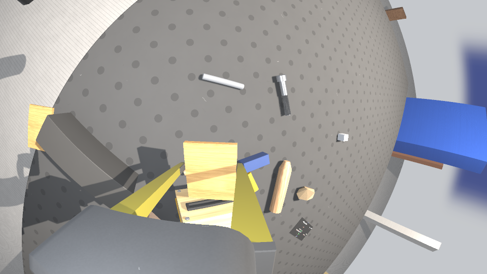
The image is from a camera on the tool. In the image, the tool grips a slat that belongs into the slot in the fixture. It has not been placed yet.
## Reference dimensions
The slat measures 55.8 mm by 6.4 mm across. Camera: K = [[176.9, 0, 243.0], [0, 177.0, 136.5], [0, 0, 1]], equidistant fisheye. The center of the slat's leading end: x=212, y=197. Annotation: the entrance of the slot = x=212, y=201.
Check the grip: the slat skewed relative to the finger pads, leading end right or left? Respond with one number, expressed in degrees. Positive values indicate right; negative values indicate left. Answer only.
-2
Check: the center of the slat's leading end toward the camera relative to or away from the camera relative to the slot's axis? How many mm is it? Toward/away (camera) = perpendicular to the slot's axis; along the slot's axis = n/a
Hard to tell from this view: somewhere between 7.0 mm toward and 3.0 mm away. I'd look again from closer, or from another side.
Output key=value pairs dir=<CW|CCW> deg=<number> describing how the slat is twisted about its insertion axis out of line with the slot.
dir=CW deg=26
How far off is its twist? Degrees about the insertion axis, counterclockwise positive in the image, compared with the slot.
-26
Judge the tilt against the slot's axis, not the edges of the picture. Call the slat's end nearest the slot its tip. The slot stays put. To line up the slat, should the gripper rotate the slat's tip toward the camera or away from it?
Rotate the tip 6° toward the camera.
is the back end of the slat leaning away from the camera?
no
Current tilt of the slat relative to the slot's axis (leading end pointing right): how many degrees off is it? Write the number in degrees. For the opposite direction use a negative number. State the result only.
-1
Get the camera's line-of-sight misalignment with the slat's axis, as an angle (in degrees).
54°
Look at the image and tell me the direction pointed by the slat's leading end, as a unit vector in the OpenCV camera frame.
[-0.04, 0.96, 0.28]
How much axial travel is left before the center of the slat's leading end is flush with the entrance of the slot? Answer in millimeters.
4.9 mm
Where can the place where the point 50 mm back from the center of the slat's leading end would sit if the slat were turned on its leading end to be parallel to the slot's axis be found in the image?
x=209, y=157
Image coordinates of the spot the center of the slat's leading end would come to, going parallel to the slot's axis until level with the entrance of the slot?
x=212, y=201
